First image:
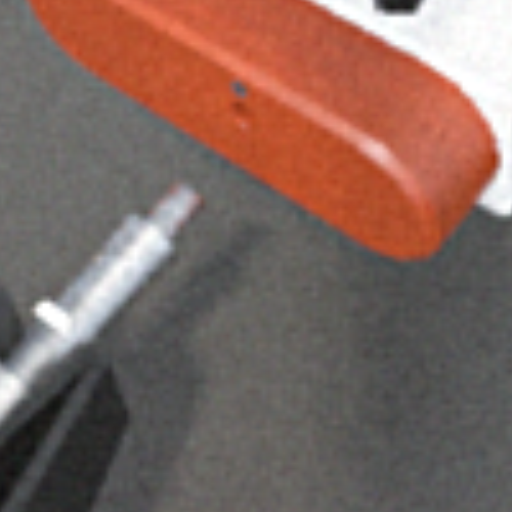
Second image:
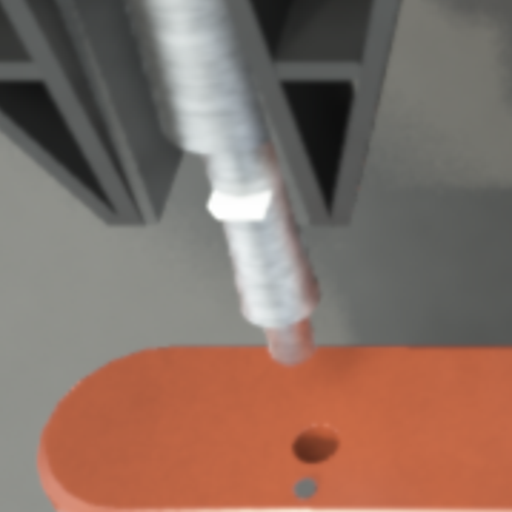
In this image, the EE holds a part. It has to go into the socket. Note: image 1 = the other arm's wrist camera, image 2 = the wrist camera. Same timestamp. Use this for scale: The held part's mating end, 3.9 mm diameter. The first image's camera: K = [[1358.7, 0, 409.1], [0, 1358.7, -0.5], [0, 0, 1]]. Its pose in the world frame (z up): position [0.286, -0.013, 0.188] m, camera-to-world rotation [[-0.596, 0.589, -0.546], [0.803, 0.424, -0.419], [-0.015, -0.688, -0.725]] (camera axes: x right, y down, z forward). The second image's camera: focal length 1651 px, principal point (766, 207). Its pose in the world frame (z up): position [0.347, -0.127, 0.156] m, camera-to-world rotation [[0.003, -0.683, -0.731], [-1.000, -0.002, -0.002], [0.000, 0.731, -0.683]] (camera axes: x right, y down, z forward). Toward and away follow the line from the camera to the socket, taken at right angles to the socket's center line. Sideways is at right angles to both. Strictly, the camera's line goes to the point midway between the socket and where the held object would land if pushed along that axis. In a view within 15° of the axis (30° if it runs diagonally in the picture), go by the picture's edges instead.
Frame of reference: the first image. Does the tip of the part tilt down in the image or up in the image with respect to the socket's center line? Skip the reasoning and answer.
Up
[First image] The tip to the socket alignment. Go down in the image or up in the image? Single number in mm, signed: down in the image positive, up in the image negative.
-2.0
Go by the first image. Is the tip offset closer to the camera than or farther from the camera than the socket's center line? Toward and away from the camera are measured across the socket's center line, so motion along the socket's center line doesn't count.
Farther
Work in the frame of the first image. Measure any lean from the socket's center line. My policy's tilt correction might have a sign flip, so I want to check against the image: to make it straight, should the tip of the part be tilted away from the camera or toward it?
The tip should be tilted away from the camera.
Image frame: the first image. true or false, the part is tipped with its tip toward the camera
true
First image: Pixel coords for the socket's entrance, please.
(245, 116)
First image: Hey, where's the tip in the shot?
(190, 194)
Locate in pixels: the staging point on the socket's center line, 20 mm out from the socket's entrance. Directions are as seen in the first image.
(117, 238)
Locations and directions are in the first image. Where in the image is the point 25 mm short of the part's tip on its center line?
(26, 375)
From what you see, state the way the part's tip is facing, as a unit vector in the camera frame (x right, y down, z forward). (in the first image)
[0.59, -0.67, 0.46]
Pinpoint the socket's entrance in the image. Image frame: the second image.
(316, 444)
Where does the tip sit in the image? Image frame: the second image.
(294, 350)
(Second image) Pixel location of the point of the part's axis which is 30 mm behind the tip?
(222, 73)
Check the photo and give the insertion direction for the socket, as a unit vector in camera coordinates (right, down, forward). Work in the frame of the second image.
[0.00, 0.68, 0.73]
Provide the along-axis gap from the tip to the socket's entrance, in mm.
10.0 mm
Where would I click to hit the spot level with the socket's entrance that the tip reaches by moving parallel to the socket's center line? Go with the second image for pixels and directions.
(316, 417)
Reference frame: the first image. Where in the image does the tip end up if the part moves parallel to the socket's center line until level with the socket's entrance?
(251, 135)
